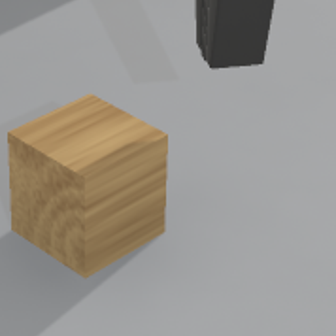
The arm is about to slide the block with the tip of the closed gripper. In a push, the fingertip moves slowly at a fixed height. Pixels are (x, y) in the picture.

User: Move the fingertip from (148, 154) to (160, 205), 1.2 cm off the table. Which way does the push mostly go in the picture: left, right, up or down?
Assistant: down

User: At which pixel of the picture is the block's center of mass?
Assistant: (87, 183)

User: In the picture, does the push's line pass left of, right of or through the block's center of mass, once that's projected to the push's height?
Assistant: Right of it

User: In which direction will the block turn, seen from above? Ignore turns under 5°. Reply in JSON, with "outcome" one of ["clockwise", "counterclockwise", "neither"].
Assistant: {"outcome": "clockwise"}
